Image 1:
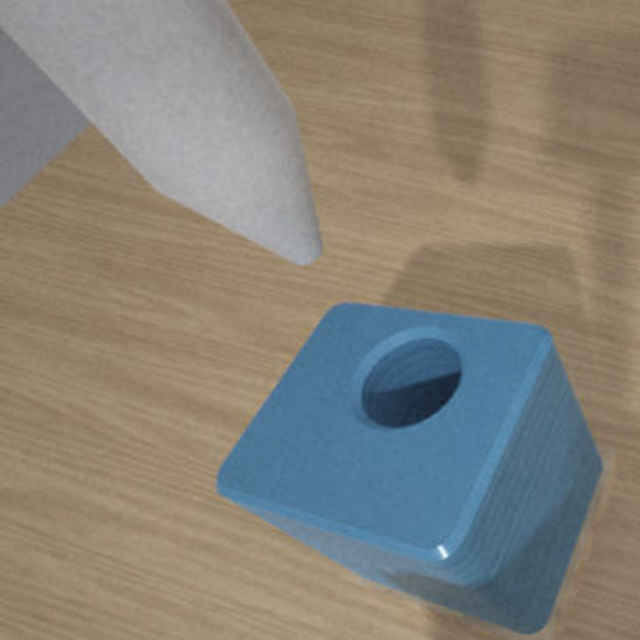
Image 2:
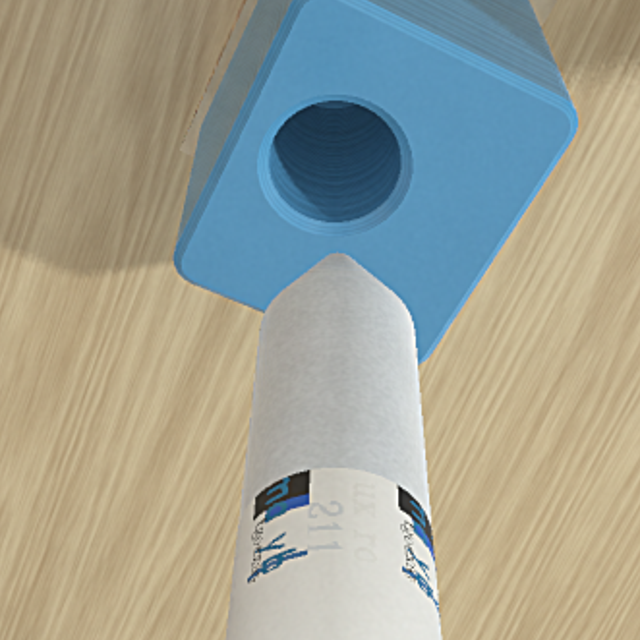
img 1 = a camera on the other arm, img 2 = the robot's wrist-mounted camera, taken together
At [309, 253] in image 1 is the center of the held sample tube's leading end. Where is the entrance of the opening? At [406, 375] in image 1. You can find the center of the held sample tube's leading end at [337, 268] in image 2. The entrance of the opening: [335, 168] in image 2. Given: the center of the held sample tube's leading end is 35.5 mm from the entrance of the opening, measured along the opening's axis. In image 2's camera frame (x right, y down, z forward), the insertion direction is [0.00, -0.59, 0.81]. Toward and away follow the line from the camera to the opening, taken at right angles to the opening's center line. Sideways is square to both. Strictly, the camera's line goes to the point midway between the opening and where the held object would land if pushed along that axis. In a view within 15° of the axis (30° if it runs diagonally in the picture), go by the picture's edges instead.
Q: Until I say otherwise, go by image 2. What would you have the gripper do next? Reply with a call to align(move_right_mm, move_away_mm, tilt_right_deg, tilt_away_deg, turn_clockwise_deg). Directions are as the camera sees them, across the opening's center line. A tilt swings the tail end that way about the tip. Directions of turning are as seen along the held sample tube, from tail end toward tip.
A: align(-0.3, 0.0, 1, 0, 0)

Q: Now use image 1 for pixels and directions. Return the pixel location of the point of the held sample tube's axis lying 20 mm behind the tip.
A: [224, 145]

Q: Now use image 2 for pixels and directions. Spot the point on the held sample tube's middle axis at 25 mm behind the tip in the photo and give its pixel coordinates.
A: [336, 359]

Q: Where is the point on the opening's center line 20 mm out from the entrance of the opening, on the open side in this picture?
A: [335, 221]

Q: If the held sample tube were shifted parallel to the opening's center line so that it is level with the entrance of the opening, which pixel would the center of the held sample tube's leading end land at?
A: [336, 168]

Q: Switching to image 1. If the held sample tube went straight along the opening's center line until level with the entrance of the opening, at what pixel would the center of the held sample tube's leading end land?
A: [406, 376]

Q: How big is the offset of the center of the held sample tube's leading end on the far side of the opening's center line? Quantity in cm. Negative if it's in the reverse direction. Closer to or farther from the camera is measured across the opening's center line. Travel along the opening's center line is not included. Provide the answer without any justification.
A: -0.02
